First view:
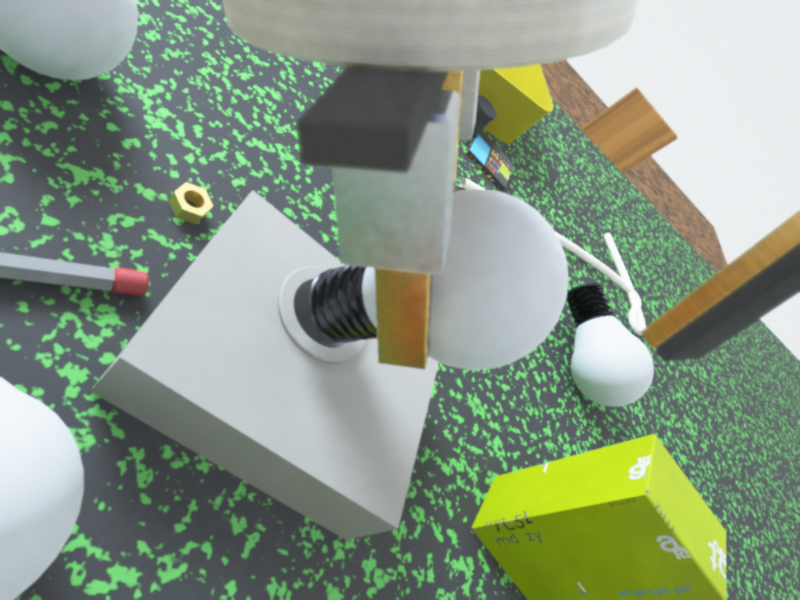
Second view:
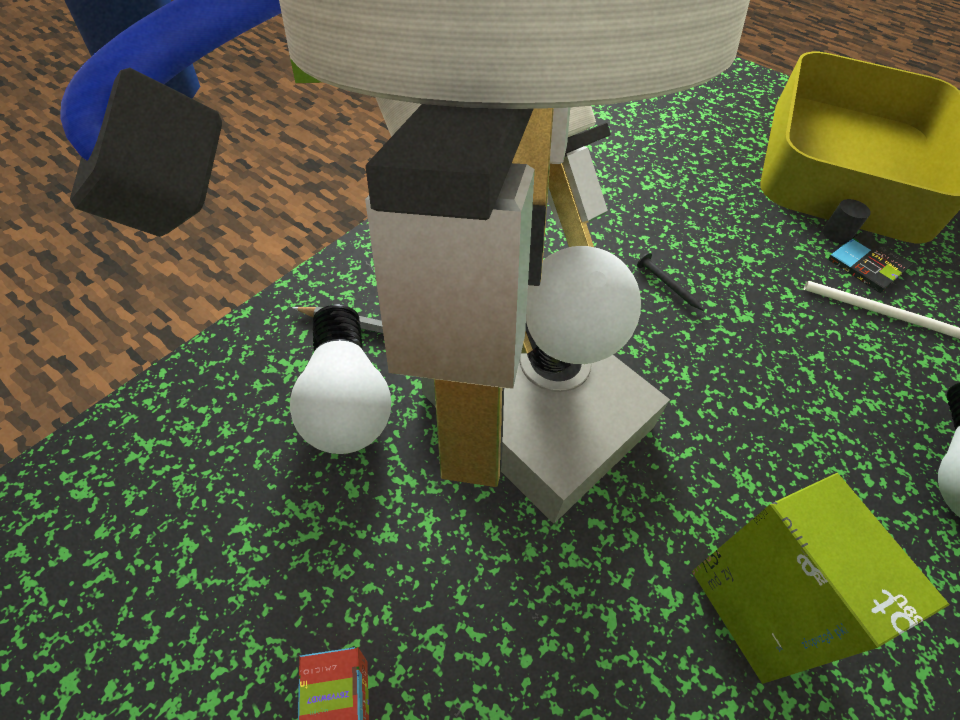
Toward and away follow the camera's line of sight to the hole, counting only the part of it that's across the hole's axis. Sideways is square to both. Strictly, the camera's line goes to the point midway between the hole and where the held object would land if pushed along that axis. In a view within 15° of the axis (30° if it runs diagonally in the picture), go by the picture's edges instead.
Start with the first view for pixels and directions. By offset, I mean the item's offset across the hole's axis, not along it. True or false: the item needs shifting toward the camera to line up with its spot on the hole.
False
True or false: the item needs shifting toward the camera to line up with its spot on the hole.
False
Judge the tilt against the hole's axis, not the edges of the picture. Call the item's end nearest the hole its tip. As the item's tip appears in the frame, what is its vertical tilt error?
Tip tilted up
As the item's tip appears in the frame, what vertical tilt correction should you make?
Tip tilted down
